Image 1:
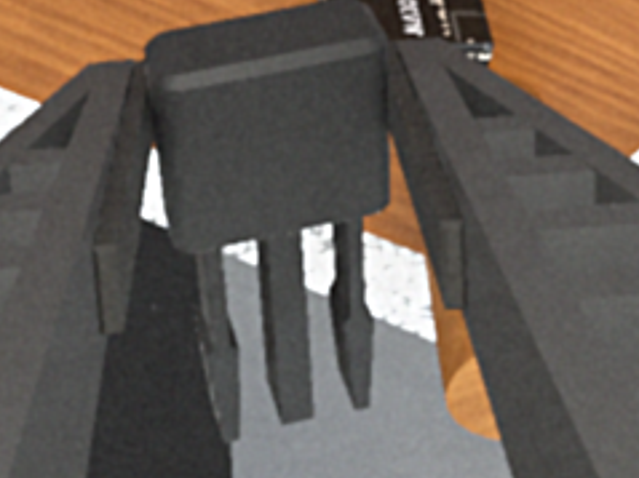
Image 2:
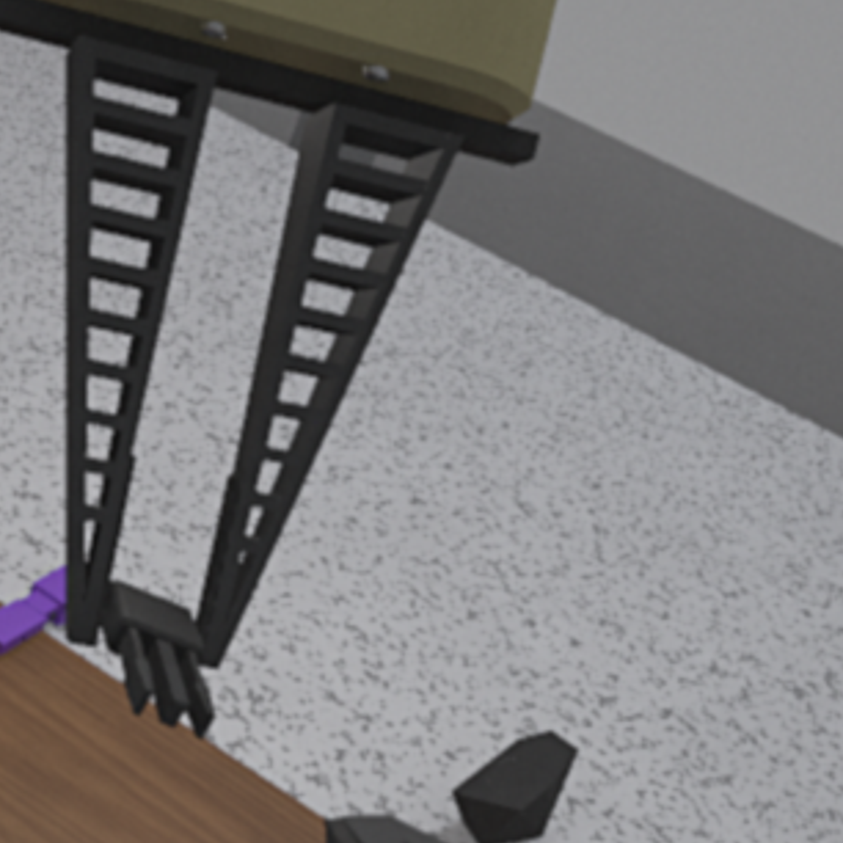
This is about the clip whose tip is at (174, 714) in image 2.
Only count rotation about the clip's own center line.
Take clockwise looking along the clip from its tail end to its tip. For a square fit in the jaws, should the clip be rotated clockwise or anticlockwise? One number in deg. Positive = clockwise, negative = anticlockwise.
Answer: 12
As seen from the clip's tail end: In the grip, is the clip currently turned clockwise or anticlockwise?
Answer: Anticlockwise
